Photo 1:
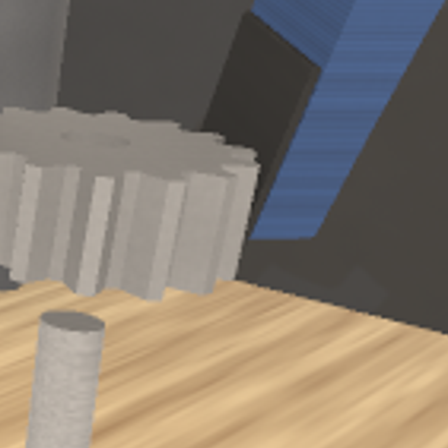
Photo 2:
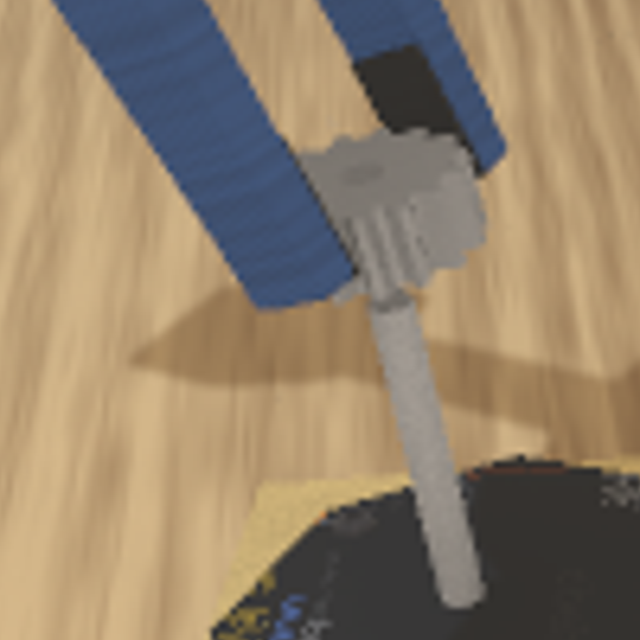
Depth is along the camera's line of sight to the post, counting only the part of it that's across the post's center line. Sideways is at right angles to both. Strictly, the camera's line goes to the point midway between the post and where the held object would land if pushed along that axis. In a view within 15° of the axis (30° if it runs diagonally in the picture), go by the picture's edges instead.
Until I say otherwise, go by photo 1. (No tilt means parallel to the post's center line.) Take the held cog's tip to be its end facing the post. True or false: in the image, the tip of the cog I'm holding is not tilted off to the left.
False
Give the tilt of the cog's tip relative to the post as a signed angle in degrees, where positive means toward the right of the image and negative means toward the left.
-2°
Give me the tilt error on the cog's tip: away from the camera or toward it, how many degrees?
Away from the camera, 4°
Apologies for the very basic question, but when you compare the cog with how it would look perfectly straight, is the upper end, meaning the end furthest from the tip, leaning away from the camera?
No
